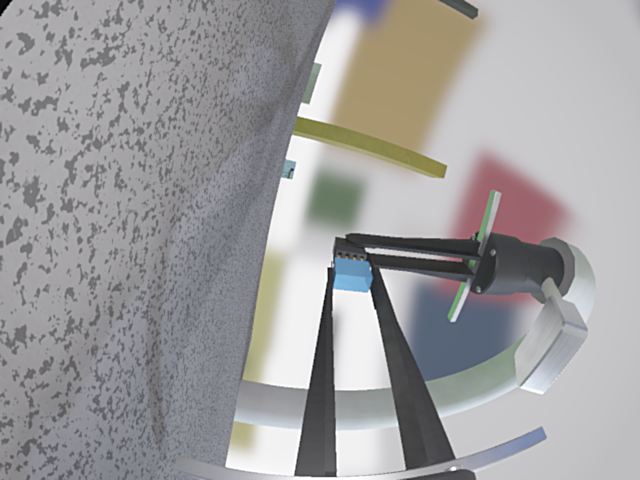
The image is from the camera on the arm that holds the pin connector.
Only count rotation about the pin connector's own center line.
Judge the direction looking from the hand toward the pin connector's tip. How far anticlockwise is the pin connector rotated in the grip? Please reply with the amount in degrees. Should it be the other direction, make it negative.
-9
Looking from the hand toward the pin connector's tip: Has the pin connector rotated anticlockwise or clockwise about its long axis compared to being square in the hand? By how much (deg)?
9° clockwise
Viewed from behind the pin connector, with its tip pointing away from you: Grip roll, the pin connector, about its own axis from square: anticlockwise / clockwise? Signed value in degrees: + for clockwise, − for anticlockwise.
9
